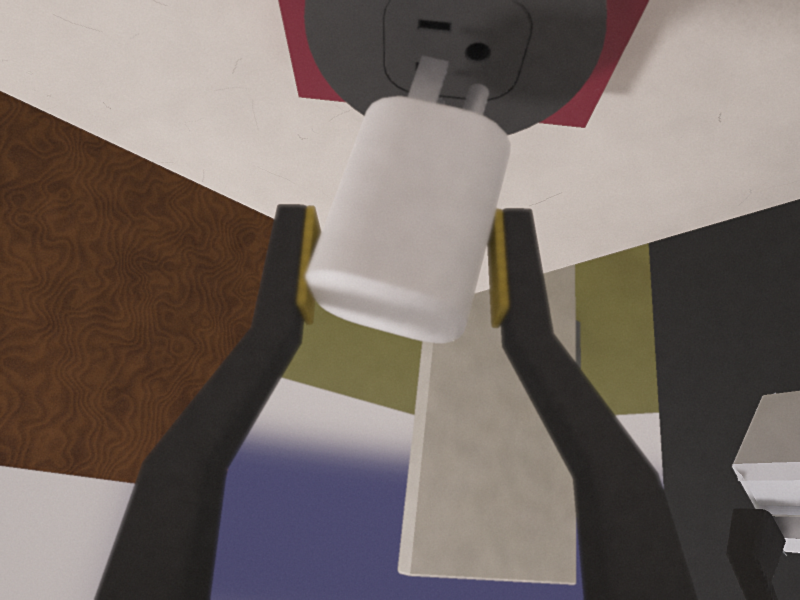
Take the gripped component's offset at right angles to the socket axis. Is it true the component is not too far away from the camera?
No
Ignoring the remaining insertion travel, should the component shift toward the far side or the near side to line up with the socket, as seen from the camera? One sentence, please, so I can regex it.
It should shift toward the near side.
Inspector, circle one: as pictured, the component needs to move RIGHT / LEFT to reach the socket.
Left
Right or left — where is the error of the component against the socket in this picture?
Right
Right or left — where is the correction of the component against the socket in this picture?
Left
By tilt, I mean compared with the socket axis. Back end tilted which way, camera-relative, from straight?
Away from the camera.
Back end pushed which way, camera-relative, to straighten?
Toward the camera.
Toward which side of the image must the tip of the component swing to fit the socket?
Left
